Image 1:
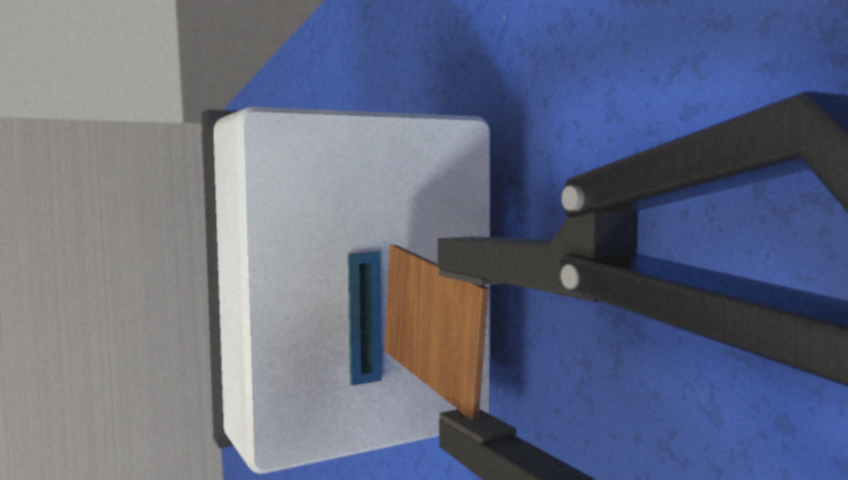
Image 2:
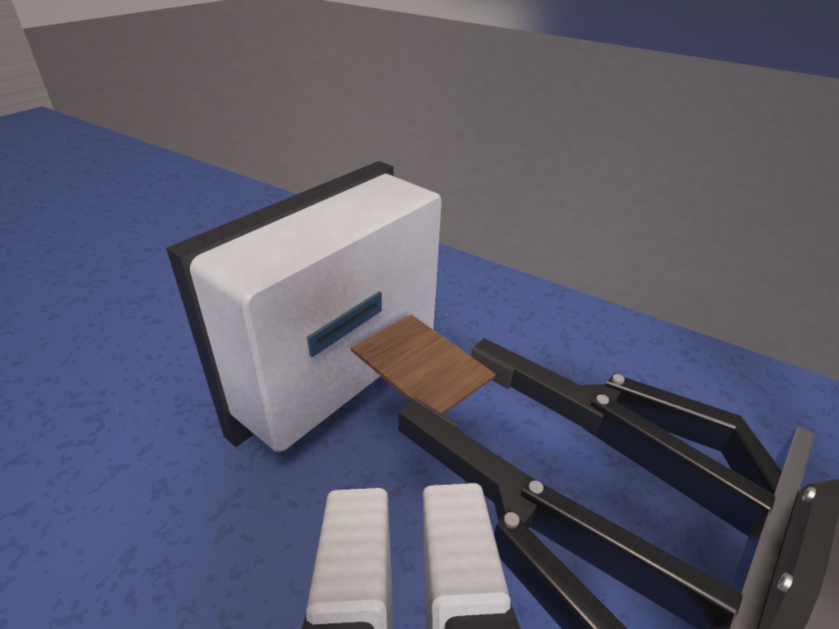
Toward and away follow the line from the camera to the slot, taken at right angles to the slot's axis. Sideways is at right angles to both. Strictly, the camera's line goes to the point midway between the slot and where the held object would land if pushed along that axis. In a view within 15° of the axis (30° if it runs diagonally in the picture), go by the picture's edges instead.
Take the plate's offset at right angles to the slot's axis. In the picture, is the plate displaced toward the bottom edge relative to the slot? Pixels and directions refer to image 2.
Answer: No
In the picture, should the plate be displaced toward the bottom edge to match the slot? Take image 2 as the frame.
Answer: Yes
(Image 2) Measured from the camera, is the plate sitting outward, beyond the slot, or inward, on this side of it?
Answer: Outward
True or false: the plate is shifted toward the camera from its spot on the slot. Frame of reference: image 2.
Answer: False
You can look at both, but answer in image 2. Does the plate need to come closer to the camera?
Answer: Yes.
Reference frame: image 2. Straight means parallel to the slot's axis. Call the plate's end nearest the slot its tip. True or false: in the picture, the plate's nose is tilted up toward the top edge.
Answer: True
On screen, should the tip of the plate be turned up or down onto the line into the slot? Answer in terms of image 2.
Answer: down
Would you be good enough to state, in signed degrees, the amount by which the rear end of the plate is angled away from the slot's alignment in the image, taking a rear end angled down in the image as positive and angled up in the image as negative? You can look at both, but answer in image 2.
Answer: +6.0°
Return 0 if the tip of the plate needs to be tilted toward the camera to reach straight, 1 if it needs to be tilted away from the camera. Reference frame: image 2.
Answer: 0
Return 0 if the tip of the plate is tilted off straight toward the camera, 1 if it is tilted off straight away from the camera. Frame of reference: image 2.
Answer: 1
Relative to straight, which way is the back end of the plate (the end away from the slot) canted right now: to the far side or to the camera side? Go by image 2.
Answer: Camera side
